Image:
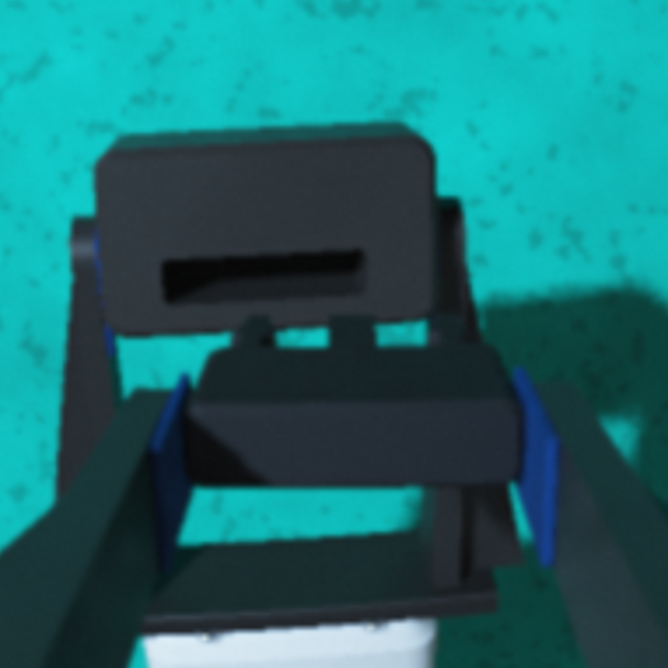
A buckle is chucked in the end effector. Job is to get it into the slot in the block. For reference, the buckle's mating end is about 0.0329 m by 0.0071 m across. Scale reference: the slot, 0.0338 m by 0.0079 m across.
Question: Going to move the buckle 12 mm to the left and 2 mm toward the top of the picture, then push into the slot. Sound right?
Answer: No. Tilt the buckle's tail end 5° to the right, pivoting on its leading end. Then make that move, and push it straight in.
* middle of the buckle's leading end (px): (352, 338)
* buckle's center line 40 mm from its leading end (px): (353, 440)

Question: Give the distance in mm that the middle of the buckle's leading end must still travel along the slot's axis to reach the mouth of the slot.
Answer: Hard to tell from nearly end-on: roughly 12 to 32 mm. A look from the side would help.
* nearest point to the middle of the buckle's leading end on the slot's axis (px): (268, 326)
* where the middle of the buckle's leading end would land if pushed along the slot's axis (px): (335, 287)
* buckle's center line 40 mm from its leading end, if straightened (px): (386, 445)
